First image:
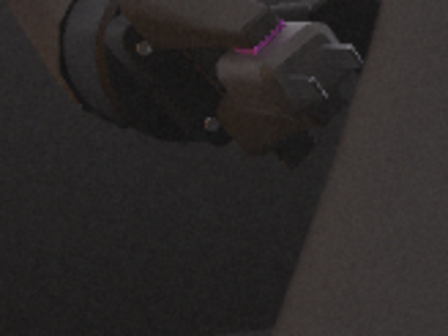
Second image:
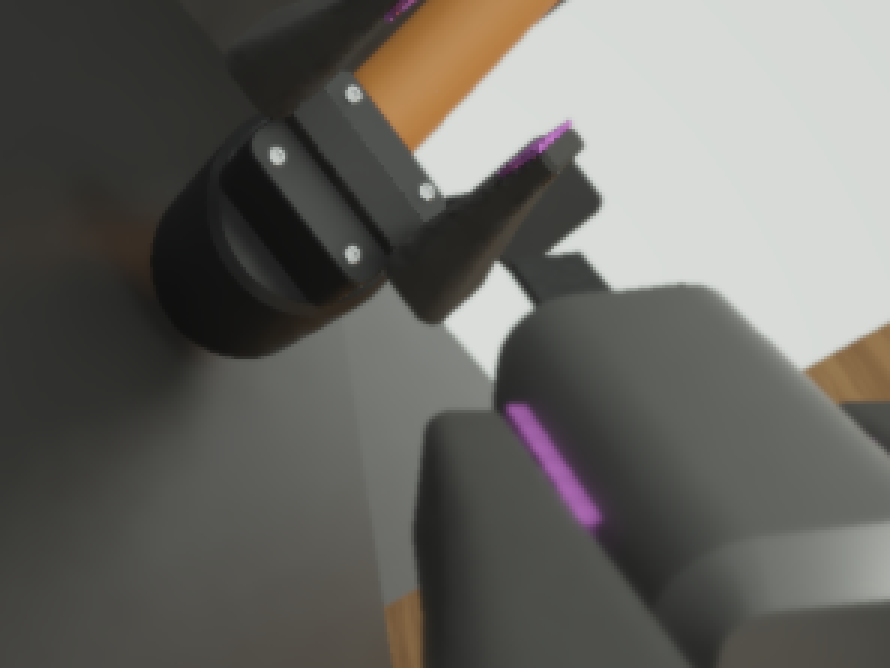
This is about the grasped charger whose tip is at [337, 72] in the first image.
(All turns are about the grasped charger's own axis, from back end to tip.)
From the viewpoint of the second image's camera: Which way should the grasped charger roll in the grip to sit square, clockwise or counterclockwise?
Clockwise
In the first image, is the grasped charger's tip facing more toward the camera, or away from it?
Toward
